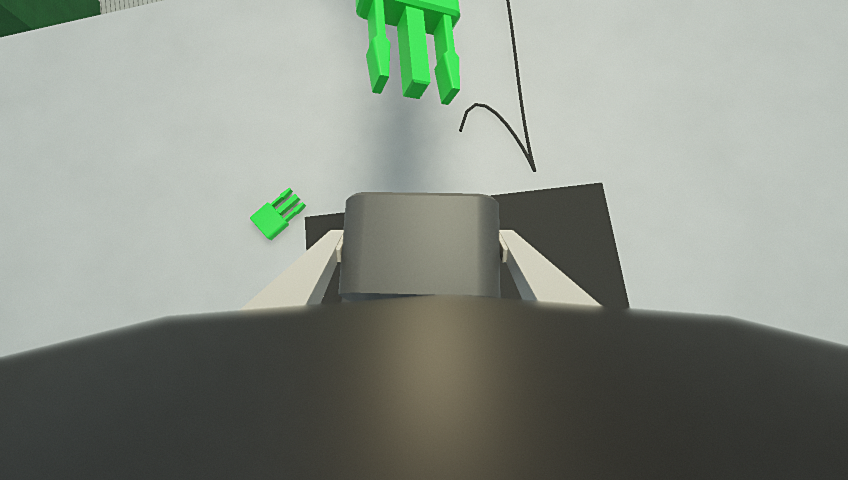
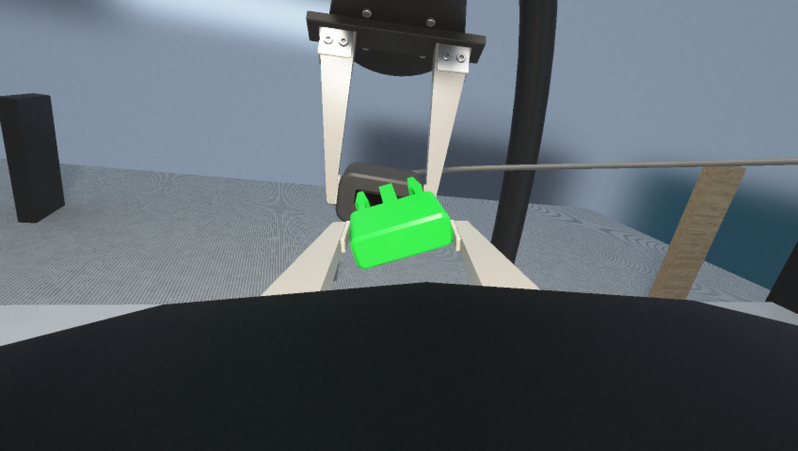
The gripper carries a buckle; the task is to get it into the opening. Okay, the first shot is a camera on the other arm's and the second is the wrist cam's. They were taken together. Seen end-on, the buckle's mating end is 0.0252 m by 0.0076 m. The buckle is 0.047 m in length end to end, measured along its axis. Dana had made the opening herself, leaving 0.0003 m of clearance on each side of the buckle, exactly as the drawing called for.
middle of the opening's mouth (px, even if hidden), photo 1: (420, 205)
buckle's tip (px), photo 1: (416, 90)
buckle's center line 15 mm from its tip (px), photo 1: (412, 43)
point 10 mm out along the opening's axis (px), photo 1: (421, 172)
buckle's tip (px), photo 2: (387, 193)
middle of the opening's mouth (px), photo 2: (381, 201)
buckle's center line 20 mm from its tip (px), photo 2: (393, 210)
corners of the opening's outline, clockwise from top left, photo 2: (355, 188), (410, 197), (407, 213), (353, 205)
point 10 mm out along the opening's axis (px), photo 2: (380, 208)
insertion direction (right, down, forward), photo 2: [0.00, -0.36, 0.93]
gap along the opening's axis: 28.0 mm
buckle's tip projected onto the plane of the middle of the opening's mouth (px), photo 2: (388, 176)
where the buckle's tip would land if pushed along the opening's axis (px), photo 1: (412, 189)

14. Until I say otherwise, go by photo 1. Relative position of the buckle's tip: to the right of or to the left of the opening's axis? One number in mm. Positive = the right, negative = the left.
-2.1

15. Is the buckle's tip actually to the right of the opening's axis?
no

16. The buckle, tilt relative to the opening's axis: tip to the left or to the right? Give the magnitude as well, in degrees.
6.7 degrees right

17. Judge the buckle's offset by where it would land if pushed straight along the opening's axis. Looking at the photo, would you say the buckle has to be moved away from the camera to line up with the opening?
Yes

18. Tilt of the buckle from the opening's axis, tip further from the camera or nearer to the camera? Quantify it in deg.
0.7 degrees nearer

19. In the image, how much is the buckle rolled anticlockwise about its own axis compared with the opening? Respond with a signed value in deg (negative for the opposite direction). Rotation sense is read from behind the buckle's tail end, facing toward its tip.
24.5

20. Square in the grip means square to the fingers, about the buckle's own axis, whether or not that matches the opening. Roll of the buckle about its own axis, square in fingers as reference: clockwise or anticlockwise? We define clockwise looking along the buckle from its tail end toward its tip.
anticlockwise

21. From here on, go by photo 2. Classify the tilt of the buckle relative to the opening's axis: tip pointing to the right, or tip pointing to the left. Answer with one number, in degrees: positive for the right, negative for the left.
-6.7
